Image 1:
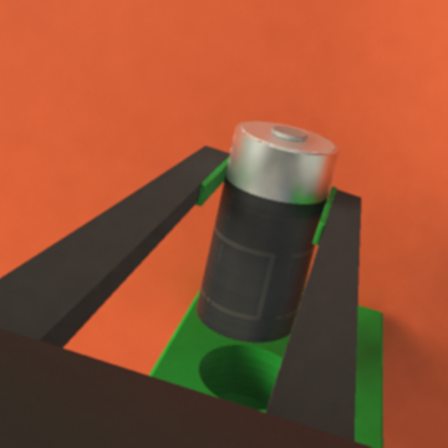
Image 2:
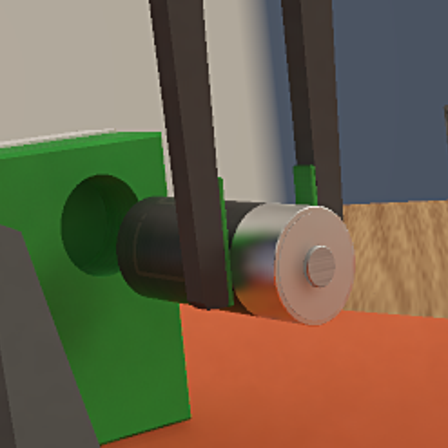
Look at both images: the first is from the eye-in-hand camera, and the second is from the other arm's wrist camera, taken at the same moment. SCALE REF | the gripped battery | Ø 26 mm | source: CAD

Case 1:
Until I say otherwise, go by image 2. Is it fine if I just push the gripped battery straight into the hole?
Not yet. Tilt the gripped battery's tail end 2.8° toward the viewer, pivoting on its tip. Move the gripped battery 4.1 mm toward the top of the picture and 6.9 mm toward the viewer. Then slide it straight in.
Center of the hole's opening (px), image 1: (250, 375)
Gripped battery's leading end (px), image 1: (246, 316)
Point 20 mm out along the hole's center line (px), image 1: (271, 308)
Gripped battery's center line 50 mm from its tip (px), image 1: (288, 136)
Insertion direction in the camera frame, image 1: [-0.30, 0.93, 0.23]
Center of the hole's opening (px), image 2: (102, 225)
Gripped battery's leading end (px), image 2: (154, 246)
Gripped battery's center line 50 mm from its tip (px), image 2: (316, 266)
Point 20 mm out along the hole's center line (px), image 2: (153, 230)
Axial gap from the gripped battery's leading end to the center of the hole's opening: 12.7 mm
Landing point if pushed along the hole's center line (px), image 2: (122, 243)
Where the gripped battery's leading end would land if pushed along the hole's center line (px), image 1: (234, 357)
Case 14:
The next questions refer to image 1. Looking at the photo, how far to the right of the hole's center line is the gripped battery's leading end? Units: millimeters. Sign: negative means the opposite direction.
-5.6
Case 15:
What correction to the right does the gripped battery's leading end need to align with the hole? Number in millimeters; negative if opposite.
+5.6
